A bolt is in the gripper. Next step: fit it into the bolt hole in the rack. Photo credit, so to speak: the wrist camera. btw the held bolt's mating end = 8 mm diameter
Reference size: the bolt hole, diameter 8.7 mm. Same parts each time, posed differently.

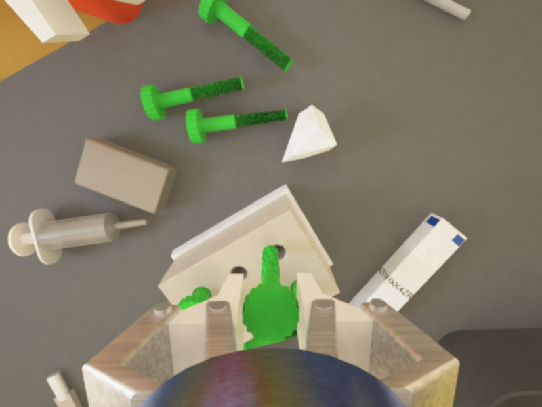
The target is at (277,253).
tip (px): (270,252)

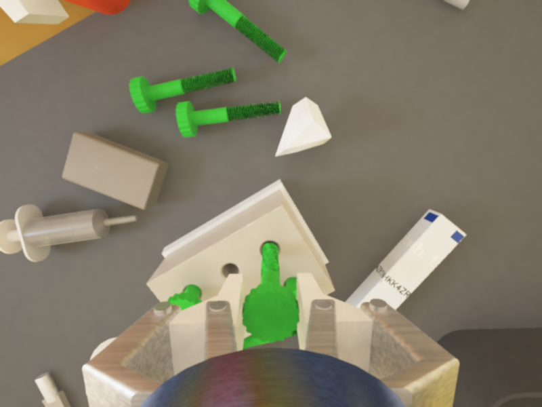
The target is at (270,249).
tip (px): (270,249)

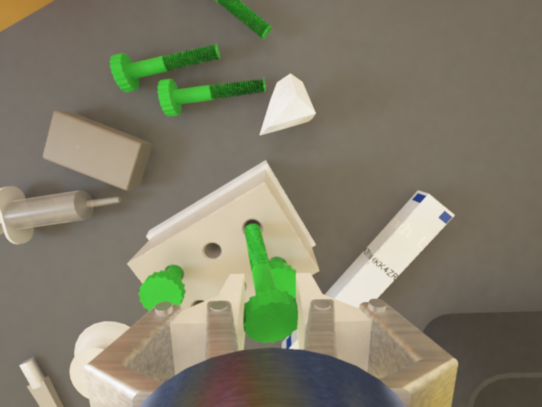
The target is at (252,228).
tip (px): (252,230)

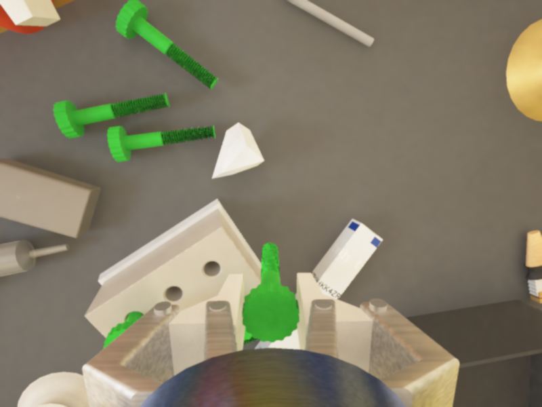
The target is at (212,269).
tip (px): (270,249)

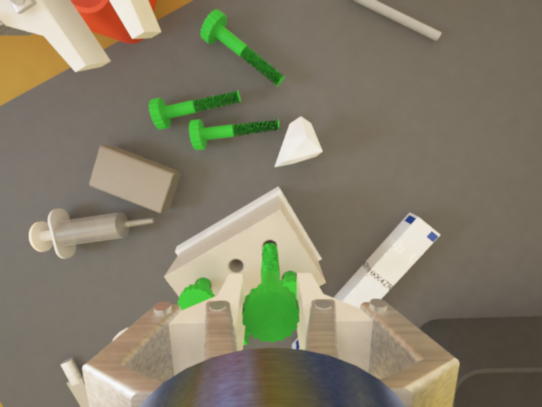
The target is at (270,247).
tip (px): (270,250)

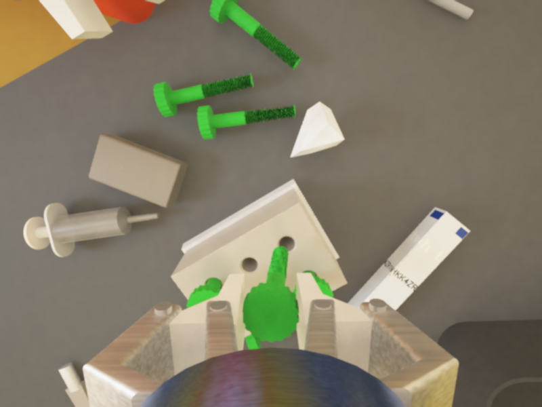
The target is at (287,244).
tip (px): (280,253)

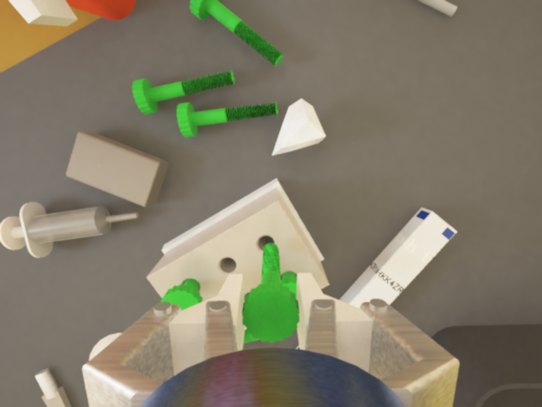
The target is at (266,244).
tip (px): (271,250)

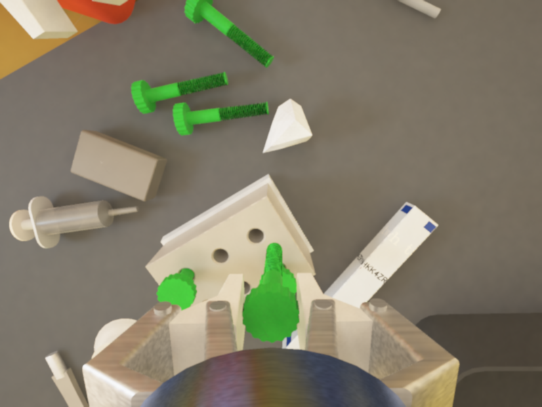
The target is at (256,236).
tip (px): (274,249)
